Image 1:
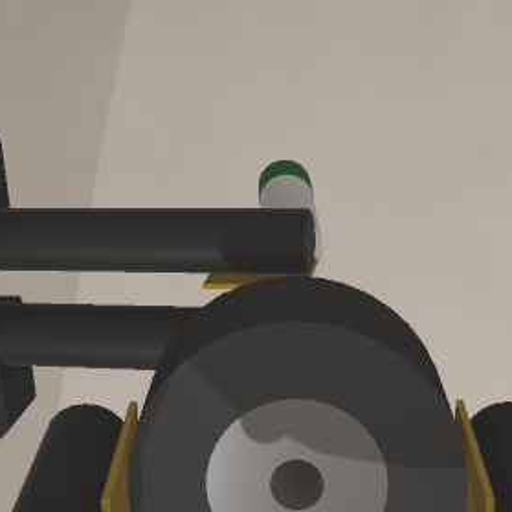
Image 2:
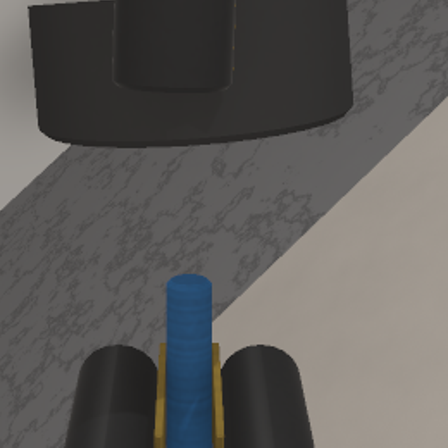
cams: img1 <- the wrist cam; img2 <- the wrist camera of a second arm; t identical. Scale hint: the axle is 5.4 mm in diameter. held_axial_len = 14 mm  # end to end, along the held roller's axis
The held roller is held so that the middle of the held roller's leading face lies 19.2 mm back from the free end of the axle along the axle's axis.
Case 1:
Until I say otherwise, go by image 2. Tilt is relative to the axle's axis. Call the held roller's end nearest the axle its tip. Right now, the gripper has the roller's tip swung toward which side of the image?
Right
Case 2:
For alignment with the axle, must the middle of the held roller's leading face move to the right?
no
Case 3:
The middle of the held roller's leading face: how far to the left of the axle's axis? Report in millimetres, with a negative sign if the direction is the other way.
-1
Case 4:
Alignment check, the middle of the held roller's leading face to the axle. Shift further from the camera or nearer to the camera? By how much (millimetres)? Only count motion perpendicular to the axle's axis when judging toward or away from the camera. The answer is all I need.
2 mm further
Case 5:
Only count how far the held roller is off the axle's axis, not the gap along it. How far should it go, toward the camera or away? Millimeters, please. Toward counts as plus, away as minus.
-2 mm
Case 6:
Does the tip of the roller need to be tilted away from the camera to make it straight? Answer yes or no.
no
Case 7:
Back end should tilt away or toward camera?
away
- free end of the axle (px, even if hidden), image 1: (302, 333)
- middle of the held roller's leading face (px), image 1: (296, 416)
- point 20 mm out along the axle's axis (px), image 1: (311, 412)
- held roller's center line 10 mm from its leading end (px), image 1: (296, 461)
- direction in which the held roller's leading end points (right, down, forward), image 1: [0.02, -0.13, 0.99]
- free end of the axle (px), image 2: (188, 279)
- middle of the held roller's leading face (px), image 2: (196, 118)
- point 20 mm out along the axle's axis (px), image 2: (188, 110)
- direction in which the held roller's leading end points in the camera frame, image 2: [0.08, 1.00, 0.06]
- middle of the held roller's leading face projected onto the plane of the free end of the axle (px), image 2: (196, 284)
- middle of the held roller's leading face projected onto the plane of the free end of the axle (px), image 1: (289, 340)
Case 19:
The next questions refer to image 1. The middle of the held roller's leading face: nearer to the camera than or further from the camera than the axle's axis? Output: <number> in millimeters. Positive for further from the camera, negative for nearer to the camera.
1
